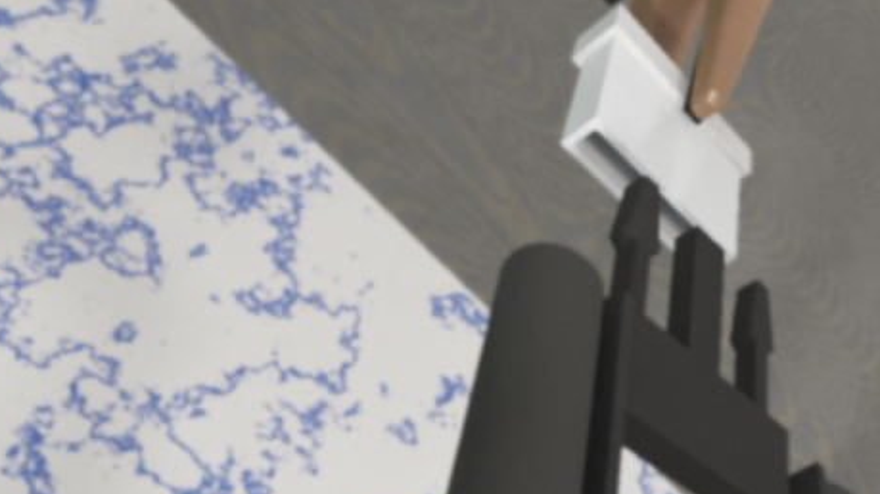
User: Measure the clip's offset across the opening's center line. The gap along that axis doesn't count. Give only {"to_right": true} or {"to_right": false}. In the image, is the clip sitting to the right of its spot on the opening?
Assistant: {"to_right": true}

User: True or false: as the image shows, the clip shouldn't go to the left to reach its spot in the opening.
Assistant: False

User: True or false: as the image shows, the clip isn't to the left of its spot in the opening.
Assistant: True

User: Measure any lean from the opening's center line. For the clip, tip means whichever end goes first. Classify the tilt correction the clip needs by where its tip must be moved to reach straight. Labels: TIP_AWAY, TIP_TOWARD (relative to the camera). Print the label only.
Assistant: TIP_AWAY

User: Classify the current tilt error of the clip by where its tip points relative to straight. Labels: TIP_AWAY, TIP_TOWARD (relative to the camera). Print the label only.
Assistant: TIP_TOWARD

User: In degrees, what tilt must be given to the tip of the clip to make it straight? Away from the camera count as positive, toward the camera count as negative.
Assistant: +4°

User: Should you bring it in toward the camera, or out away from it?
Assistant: Out away from it
